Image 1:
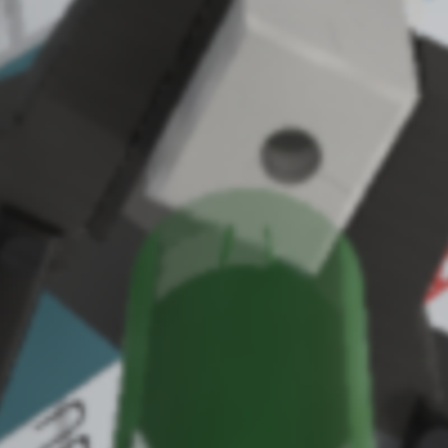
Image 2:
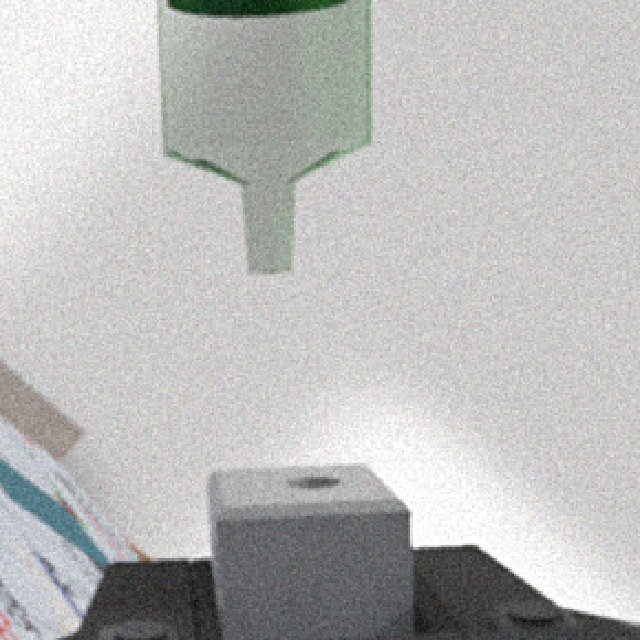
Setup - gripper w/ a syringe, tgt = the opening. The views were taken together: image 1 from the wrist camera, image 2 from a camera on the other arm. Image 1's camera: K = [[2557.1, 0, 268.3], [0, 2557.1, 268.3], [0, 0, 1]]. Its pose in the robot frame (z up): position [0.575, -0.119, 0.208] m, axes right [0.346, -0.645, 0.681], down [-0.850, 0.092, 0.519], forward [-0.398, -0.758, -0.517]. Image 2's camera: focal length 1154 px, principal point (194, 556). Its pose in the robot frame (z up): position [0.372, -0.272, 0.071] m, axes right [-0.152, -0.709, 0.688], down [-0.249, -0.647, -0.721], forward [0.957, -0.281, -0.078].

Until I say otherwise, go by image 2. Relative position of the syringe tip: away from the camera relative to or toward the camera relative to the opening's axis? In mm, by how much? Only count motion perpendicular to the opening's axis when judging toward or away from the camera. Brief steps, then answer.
Image 2: tip at (270, 273), opening at (312, 482)
Image 1: tip at (247, 239), opening at (290, 156)
Let g be the gap along the axis, d the offset away from image 2's camera, and s the offset to the right in image 2
s ≈ -3.8 mm
In image 2 it looks 20.6 mm out along the axis: 0.98 g + 0.2 d = 20.6
In image 1 it looks 7.3 mm out along the axis: 0.38 g - 0.76 d + 0.52 s = 7.3
Solving: g = 21.3 mm, d = -1.5 mm
=> Toward, 1.5 mm

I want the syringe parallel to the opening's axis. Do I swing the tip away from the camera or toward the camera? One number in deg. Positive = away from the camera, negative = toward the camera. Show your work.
Tip at (270, 273)
20 mm back along its center line: (264, 53)
If it were straight, that would be at (264, 53)
The difference has a component of 0.0 px away from the camera
At about 1.71 px/mm, that's 0.0 / 1.71 = 0.0 mm
Its tail end leans asin(0.0 / 20) = 0° that way
=> 0
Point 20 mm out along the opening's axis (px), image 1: (291, 242)
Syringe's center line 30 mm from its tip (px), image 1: (243, 396)
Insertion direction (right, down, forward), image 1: [0.00, -0.42, 0.91]
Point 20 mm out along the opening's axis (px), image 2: (308, 284)
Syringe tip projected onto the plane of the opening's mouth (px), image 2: (275, 486)
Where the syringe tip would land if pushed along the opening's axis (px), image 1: (250, 148)

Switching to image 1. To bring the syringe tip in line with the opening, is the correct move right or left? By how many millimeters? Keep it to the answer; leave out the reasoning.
Right, 3.9 mm

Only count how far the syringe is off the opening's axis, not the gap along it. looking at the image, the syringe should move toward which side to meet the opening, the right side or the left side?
the right side
